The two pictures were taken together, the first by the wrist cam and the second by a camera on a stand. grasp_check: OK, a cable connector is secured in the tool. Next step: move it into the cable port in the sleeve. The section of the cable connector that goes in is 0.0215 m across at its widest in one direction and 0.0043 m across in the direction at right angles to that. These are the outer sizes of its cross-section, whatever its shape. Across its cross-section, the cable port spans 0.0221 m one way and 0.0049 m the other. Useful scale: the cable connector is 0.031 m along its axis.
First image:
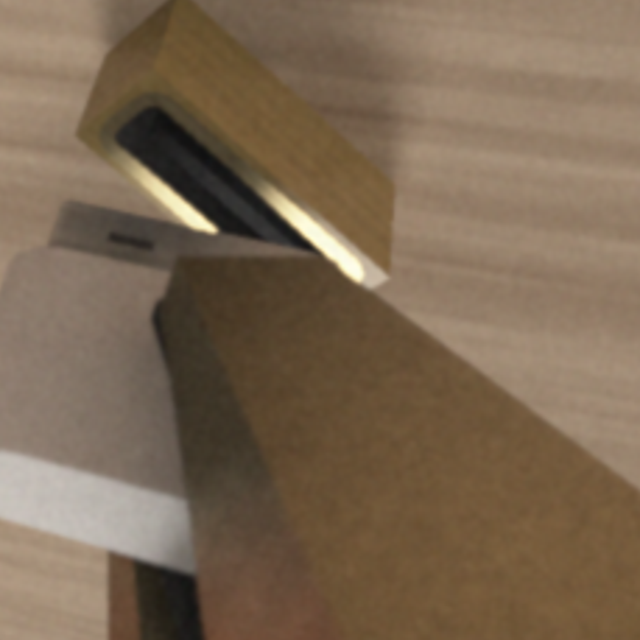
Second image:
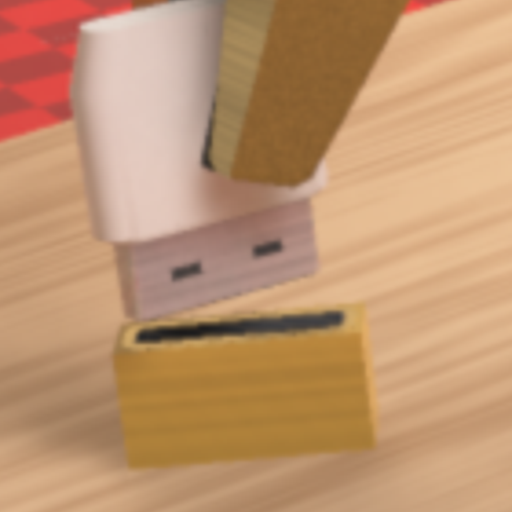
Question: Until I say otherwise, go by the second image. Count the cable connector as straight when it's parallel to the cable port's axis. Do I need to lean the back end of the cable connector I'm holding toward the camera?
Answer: Yes.
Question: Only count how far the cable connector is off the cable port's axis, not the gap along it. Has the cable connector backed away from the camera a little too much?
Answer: No
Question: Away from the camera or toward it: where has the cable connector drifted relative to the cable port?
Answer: Toward it
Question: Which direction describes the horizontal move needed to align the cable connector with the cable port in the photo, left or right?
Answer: Right
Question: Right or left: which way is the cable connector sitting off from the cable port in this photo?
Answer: left
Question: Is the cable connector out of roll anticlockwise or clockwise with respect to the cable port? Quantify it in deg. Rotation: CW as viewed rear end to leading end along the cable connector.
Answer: anticlockwise, 33 degrees
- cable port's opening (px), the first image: (230, 205)
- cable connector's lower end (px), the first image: (191, 248)
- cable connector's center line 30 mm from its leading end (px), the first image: (142, 517)
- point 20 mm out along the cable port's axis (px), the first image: (195, 372)
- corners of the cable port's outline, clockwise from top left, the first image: (108, 136), (153, 100), (351, 275), (301, 303)
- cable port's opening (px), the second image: (239, 327)
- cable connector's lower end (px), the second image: (223, 294)
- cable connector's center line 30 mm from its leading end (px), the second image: (183, 12)
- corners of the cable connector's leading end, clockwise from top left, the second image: (121, 316), (304, 265), (323, 273), (139, 324)
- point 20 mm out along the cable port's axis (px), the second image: (215, 146)
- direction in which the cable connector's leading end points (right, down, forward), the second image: [0.12, 0.96, 0.26]
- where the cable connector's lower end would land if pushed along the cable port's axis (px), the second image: (229, 336)
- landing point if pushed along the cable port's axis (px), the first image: (200, 213)
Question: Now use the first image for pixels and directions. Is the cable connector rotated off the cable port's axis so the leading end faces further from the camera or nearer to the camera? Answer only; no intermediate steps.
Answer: further
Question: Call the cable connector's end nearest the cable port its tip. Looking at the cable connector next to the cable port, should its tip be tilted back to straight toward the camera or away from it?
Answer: Its tip should be tilted back toward the camera.
